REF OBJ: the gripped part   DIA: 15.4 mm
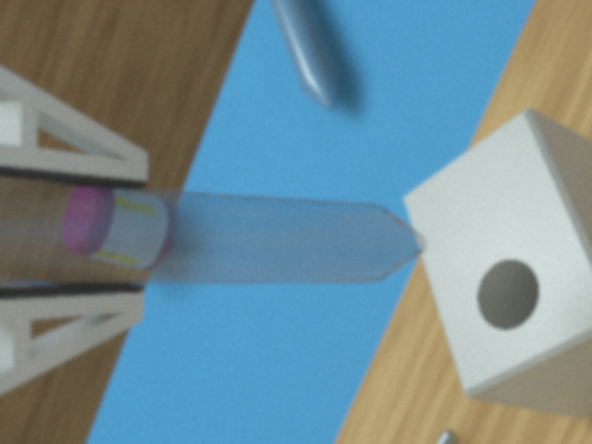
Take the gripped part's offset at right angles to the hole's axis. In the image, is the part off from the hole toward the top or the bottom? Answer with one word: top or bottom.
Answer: top
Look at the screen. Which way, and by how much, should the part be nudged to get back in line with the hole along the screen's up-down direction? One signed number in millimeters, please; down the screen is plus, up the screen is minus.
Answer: +4.5 mm
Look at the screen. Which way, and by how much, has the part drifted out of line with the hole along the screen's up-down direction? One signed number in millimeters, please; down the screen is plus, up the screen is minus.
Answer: -4.5 mm
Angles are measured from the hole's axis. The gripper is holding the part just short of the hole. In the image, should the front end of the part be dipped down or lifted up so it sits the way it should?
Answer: down
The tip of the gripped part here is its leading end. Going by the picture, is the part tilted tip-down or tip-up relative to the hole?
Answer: tip-up
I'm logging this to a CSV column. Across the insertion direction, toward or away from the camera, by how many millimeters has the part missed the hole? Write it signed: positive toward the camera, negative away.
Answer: -1.1
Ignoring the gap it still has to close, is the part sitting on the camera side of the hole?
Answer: No
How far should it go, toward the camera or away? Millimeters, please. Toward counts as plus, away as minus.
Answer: +1.1 mm
